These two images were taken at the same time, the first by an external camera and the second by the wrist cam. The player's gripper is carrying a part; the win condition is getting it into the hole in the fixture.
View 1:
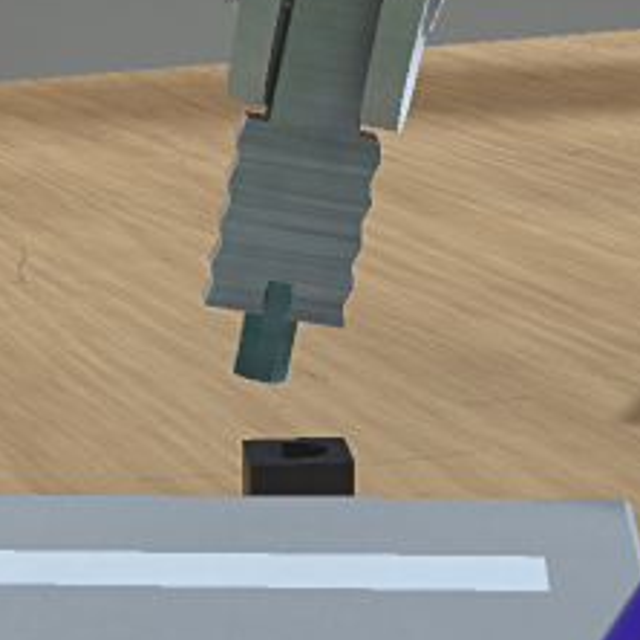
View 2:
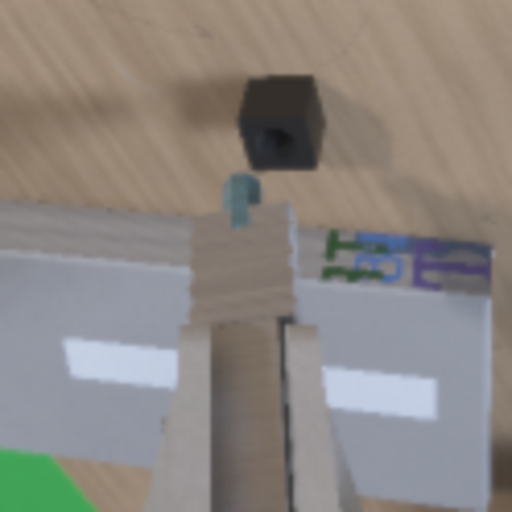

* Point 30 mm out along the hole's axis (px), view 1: (297, 101)
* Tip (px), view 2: (242, 185)
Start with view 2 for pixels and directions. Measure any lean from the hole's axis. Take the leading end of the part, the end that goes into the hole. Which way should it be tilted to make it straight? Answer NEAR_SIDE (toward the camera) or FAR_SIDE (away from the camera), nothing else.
NEAR_SIDE
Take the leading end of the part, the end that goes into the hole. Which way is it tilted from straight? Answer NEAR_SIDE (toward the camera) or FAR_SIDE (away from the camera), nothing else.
FAR_SIDE
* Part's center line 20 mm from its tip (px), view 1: (307, 145)
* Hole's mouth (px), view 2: (277, 145)
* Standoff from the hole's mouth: 6.7 mm
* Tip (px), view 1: (258, 375)
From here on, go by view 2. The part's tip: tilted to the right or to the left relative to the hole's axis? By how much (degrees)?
11 deg left
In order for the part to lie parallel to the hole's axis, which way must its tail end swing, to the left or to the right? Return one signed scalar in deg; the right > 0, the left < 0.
-11
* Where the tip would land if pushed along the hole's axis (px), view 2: (251, 145)
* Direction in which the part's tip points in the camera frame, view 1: [-0.15, 0.94, 0.30]
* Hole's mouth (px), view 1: (297, 450)
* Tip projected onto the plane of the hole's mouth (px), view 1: (258, 451)
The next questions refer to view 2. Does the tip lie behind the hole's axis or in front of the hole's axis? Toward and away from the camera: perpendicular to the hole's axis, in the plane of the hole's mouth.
Behind
